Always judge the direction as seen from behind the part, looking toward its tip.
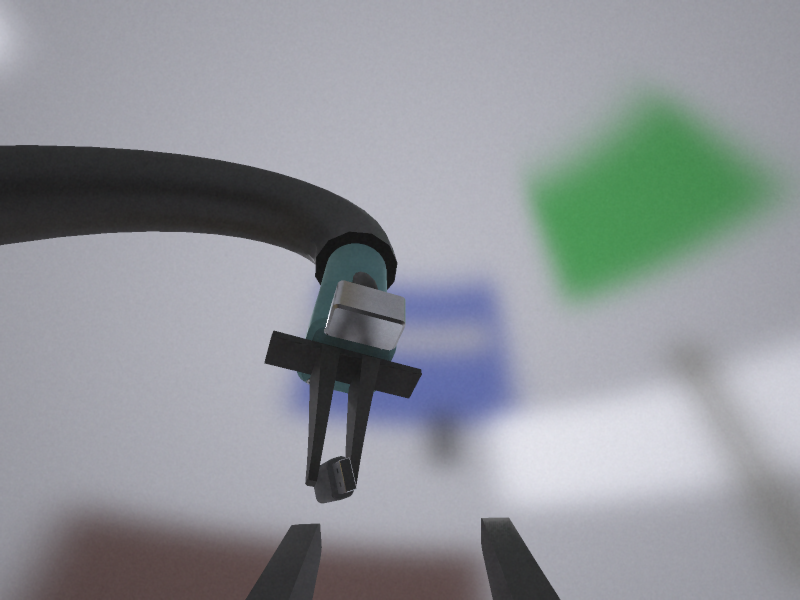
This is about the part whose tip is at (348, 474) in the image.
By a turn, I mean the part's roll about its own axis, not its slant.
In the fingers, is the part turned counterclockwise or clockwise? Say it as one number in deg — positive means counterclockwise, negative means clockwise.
-26
